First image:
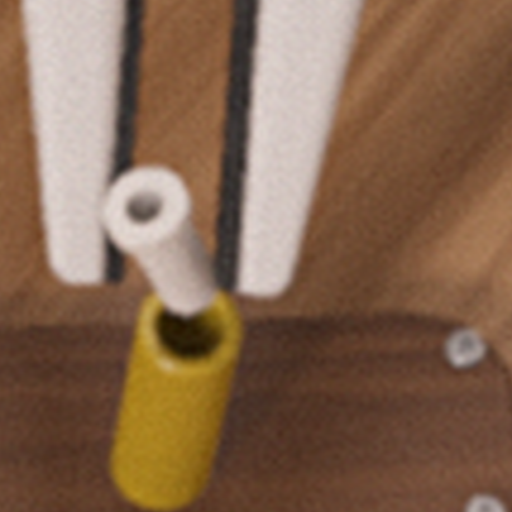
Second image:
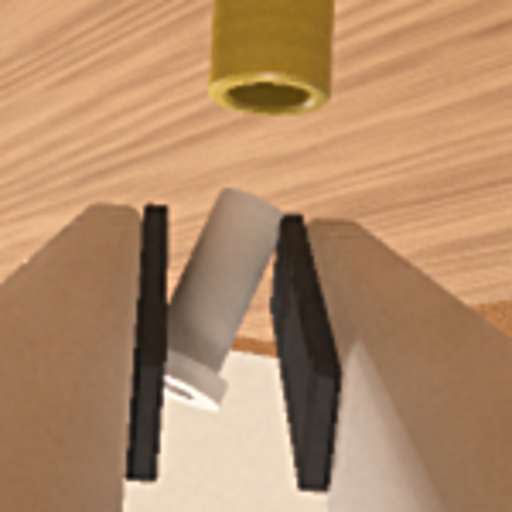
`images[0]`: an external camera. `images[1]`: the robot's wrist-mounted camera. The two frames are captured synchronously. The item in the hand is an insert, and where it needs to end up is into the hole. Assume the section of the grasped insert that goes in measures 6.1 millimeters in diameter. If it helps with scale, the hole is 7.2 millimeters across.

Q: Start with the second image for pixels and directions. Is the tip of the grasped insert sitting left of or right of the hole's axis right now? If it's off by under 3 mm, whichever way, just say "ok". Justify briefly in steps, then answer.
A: Leading end at [253, 206], hole at [269, 98]
Gap along the axis ≈ 9.5 mm
Pushed straight in, it lands at [258, 98]
Its miss has a component of 11.2 px left
Scale that way ≈ 11.79 px/mm
Offset = 11.2 / 11.79 = 0.9 mm
=> ok
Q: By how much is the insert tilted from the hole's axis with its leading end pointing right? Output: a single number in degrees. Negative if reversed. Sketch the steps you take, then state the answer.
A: Leading end at [253, 206]
10 mm back along its center line: [204, 313]
If it were straight, that would be at [247, 325]
The difference has a component of 43.4 px left
At about 12.31 px/mm, that's 43.4 / 12.31 = 3.5 mm
Its rear end leans asin(3.5 / 10) = 20° that way, so its leading end points right
=> 20
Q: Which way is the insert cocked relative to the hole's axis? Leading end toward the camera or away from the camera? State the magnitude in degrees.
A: Away, 4 degrees
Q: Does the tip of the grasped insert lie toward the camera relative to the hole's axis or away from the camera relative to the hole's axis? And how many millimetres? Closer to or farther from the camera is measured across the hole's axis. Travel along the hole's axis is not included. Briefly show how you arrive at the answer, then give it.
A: The second image: leading end at [253, 206], hole at [269, 98]
The first image: leading end at [190, 285], hole at [190, 325]
Let g be the gap along the axis, d the offset away from the second image's camera, and s the offset to the right in the second image
s ≈ -0.9 mm
In the second image it looks 9.0 mm out along the axis: 0.94 g + 0.33 d = 9.0
In the first image it looks 3.9 mm out along the axis: 0.44 g - 0.87 d + 0.22 s = 3.9
Solving: g = 9.5 mm, d = 0.1 mm
=> Away, 0.1 mm
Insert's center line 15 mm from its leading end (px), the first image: [149, 214]
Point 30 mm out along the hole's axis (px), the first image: [220, 191]
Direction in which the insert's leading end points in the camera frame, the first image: [0.31, 0.43, 0.84]
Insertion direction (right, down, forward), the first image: [-0.05, 0.41, 0.91]
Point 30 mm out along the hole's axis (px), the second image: [253, 456]
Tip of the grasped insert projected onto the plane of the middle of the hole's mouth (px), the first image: [181, 326]
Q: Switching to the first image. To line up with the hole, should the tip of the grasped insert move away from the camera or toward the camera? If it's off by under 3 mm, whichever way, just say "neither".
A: neither
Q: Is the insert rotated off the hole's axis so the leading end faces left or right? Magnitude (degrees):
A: Right, 21 degrees
